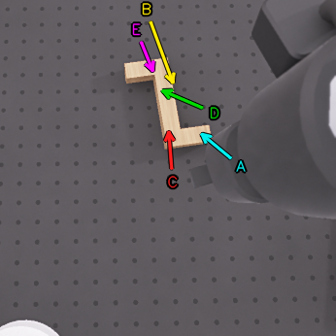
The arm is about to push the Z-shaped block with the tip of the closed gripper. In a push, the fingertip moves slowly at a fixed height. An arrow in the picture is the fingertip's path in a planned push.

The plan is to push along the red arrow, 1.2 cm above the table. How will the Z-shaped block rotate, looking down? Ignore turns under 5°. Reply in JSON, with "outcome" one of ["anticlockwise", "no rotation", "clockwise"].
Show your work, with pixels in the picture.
The push goes from (171, 168) to (168, 132).
In the picture, it goes mostly up.
The center of mass is at (166, 103).
The push's line passes through the center of mass.
Pushing up, through the center of mass, slides it with almost no turn.
Answer: {"outcome": "no rotation"}
